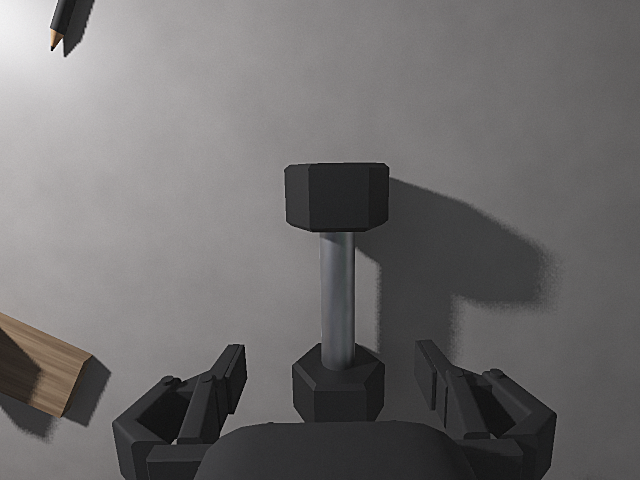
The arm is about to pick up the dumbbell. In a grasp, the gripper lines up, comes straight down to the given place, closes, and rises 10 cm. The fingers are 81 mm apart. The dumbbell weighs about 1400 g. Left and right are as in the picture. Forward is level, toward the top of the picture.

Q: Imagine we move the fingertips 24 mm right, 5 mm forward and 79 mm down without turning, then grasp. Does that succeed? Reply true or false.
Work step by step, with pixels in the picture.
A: Open fingertips: (305, 293) and (419, 290)
Their height above the table: 24 mm
Way in: clear.
The fingers overlap it by 17 mm from their tips.
Width at the pads: 23 mm
Once gripped, the pads press on it head-on.
Weight: about 1400 g
Center of mass: (337, 296), 0 mm horizontally from the middle of where it's gripped
The pads can hold that.
Answer: true

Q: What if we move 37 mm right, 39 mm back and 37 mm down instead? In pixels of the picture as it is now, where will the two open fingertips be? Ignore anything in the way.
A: (322, 386) and (454, 383)

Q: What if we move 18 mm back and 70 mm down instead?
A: (270, 328) and (386, 326)

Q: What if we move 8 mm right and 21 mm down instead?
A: (269, 340) and (419, 336)

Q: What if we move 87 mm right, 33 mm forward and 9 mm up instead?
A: (438, 304) and (627, 300)
